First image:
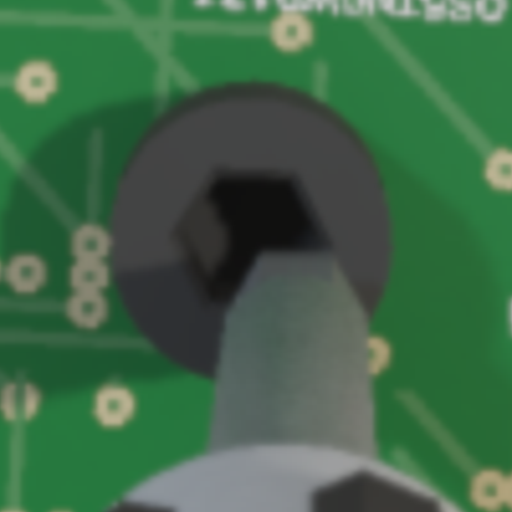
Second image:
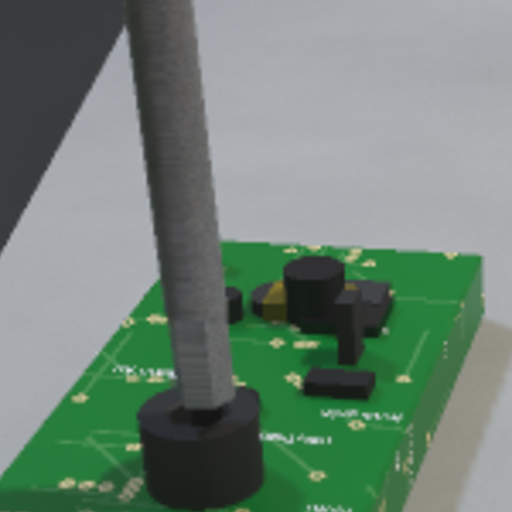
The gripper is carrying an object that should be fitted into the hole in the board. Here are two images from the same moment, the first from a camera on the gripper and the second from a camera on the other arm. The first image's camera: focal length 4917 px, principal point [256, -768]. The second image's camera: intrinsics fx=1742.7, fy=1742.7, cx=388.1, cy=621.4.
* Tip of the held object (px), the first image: [296, 314]
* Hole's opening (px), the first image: [250, 242]
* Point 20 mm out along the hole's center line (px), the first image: [250, 306]
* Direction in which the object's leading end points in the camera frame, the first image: [0.01, 0.08, 1.00]
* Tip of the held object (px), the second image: [207, 398]
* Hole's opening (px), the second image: [197, 410]
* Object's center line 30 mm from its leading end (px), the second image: [171, 107]
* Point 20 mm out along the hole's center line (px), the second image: [177, 228]
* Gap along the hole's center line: 3 mm
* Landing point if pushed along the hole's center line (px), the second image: [209, 424]
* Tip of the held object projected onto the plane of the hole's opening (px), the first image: [295, 305]

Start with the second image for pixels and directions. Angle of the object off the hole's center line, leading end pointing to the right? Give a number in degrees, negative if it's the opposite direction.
0.7

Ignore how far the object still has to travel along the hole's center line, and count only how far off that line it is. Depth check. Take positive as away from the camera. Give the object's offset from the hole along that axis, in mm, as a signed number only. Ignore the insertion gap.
-3

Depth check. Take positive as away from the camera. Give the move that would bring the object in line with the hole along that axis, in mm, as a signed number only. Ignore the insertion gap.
+3

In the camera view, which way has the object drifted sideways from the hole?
To the right

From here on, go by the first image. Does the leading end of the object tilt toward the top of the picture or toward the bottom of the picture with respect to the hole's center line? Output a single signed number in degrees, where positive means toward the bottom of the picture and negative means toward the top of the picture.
0.1
